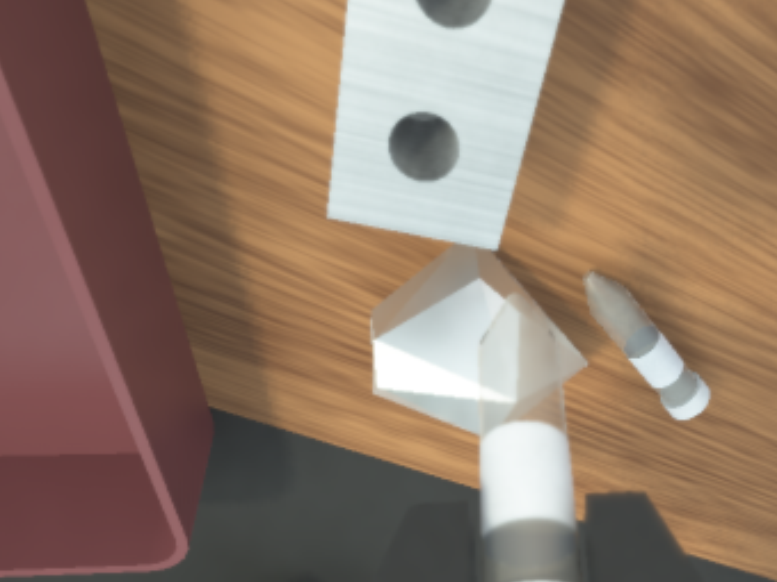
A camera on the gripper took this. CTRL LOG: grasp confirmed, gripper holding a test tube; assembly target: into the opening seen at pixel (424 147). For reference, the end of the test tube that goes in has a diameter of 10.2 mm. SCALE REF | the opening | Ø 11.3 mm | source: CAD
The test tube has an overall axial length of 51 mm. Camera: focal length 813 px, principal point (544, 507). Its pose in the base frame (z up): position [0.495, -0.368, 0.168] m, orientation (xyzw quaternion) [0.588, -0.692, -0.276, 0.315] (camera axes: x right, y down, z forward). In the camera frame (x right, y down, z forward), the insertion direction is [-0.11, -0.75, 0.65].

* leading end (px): (515, 300)
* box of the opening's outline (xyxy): [388, 111, 459, 181]
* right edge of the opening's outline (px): (459, 145)
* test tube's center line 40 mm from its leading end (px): (531, 560)
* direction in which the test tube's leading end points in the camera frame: [-0.06, -0.83, 0.56]
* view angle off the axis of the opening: 25°
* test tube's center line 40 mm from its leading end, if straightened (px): (549, 533)
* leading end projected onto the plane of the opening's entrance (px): (495, 165)
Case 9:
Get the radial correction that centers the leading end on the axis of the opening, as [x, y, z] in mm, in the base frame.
[4.7, 10.7, 0.0]
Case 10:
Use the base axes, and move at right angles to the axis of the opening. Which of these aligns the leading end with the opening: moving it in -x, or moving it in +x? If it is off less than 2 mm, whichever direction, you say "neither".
+x
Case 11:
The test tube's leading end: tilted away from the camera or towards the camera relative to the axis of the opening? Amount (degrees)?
towards, 7°
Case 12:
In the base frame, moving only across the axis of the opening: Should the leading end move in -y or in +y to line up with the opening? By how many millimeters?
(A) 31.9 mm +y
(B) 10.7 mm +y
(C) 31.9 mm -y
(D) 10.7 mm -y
B
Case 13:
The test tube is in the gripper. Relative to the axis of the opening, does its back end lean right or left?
left
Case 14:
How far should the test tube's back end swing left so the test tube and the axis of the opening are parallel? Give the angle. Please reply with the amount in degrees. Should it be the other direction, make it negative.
-3
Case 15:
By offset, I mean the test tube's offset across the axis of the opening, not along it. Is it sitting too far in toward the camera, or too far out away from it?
Too far out away from it
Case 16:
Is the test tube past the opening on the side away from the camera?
Yes
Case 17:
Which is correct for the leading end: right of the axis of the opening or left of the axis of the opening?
right
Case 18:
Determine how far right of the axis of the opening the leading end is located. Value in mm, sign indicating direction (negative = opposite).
11.1
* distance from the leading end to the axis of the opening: 11.7 mm
